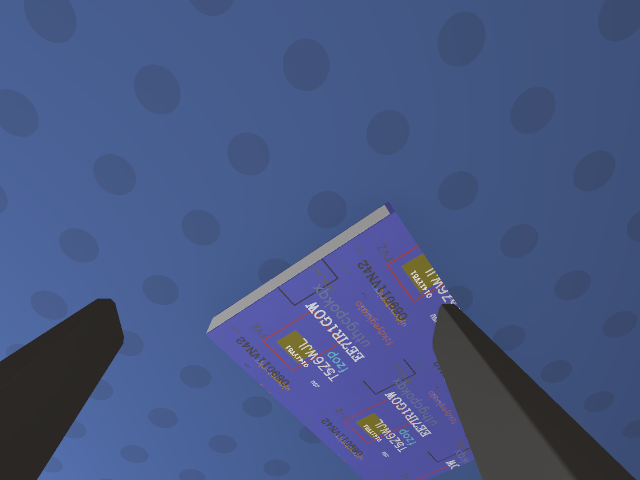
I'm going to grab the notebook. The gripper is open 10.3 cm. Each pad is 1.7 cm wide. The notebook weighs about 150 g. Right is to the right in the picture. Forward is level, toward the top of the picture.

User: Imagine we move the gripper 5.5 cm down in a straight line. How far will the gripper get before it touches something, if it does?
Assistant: About 3.1 cm
